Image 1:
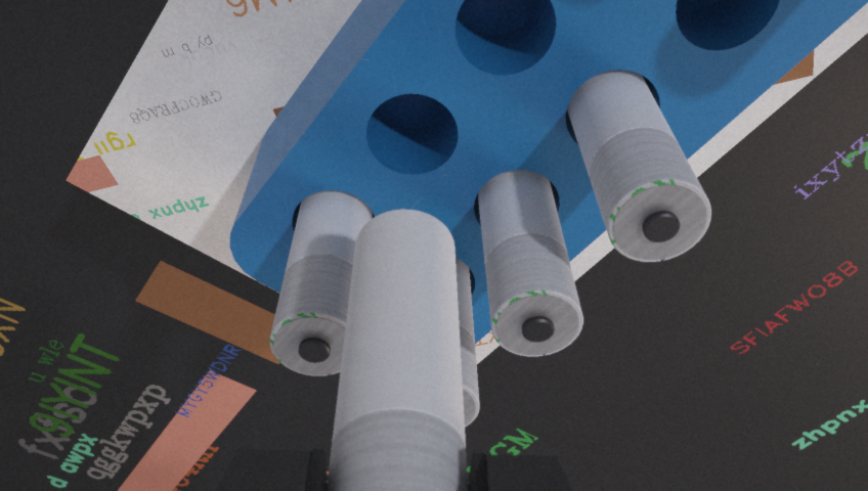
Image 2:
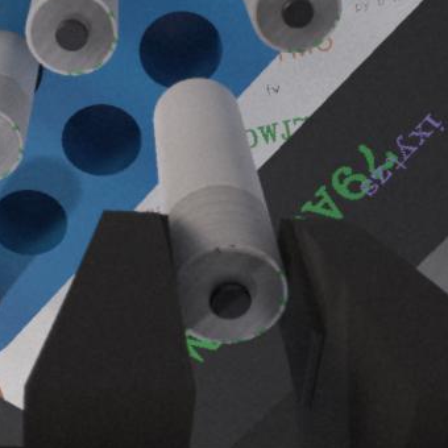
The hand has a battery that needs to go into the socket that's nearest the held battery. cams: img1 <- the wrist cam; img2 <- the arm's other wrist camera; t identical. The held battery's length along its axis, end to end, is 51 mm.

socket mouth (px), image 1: [412, 135]
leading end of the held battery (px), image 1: [405, 248]
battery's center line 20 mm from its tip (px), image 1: [402, 348]
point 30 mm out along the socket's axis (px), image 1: [409, 238]
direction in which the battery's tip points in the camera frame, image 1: [-0.01, -0.61, 0.79]
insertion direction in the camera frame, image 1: [-0.01, -0.61, 0.79]
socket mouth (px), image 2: [180, 51]
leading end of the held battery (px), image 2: [196, 117]
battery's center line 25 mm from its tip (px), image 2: [210, 192]
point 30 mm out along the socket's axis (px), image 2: [192, 117]
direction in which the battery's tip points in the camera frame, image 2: [-0.06, -0.47, 0.88]
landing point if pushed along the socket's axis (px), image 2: [184, 47]
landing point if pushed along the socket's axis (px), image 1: [408, 139]
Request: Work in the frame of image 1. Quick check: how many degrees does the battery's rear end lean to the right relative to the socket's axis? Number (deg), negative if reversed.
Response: 0
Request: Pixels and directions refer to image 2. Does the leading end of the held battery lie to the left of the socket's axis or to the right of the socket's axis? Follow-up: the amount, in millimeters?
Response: 0.8 mm right
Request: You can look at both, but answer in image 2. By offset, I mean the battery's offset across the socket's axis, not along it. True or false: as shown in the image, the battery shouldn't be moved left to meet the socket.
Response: False
